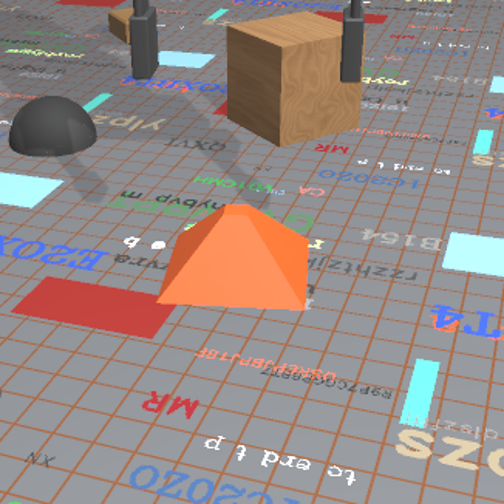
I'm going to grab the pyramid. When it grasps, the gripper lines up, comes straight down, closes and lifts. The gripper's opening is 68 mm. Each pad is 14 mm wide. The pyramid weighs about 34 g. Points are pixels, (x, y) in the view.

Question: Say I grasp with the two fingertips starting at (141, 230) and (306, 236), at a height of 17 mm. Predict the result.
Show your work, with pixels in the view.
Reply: Way in: clear.
The fingers overlap it by 11 mm from their tips.
They meet a corner or a slope.
That's too steep for friction to hold.
Answer: It slips out of the fingers as they lift.
